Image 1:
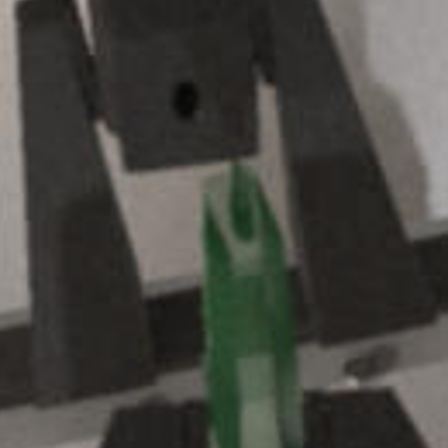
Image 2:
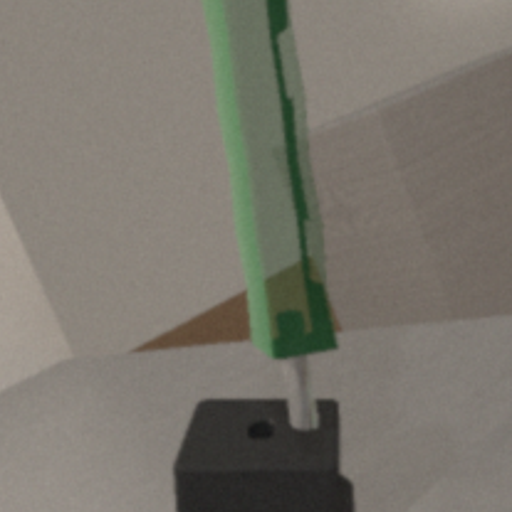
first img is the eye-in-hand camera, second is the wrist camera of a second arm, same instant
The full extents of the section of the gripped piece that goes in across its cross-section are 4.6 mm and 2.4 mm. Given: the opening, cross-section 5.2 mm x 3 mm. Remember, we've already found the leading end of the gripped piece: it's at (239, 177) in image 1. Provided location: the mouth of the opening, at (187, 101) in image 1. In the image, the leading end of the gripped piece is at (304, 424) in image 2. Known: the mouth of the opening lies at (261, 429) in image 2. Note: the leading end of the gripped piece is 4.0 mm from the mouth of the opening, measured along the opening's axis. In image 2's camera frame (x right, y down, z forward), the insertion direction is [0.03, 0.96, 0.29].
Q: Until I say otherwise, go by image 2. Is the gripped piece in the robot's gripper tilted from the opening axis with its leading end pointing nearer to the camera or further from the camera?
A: nearer
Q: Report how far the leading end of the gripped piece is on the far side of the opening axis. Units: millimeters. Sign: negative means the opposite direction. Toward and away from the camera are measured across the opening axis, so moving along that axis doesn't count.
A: -8.6
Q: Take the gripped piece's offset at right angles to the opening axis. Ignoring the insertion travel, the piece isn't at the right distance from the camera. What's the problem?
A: It's too close to the camera.
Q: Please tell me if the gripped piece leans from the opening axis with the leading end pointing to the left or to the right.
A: right
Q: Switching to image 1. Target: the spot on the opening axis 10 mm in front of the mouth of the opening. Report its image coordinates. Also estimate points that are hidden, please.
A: (199, 151)
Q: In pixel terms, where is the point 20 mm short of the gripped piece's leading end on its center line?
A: (247, 274)
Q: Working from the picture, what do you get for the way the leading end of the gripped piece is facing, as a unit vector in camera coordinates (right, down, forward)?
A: [-0.06, -0.45, 0.89]
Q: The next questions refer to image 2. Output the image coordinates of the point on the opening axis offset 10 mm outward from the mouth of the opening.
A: (258, 337)
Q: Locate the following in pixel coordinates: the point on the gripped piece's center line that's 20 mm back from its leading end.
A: (274, 212)
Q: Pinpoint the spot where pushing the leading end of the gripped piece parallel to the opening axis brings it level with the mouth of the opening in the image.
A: (305, 463)
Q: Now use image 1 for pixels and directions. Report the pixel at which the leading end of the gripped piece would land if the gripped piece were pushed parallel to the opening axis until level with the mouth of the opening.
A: (234, 157)
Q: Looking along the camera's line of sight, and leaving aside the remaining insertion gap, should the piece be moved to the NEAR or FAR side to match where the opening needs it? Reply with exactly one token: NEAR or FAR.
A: NEAR
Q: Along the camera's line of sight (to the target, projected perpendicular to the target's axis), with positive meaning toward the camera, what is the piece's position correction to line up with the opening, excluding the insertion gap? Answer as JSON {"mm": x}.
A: {"mm": 9.0}
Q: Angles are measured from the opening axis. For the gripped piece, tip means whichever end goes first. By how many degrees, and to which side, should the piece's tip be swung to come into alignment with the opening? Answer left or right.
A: 5.6 degrees, left
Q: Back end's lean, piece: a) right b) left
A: b
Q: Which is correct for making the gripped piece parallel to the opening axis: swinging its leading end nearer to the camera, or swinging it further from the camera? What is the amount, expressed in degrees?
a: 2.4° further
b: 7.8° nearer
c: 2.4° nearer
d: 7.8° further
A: b
